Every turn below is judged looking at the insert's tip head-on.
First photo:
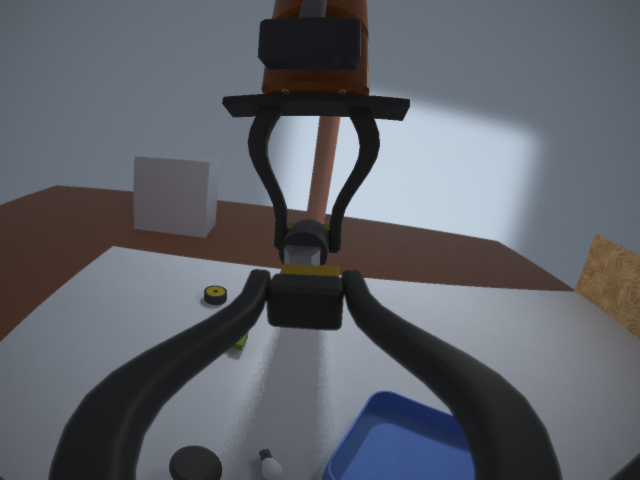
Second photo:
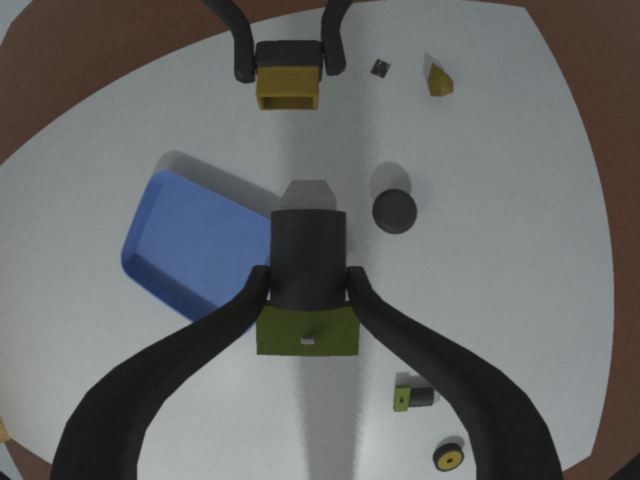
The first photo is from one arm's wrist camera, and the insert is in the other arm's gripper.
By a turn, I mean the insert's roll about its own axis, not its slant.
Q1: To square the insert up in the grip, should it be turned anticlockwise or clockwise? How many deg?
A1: 0 degrees
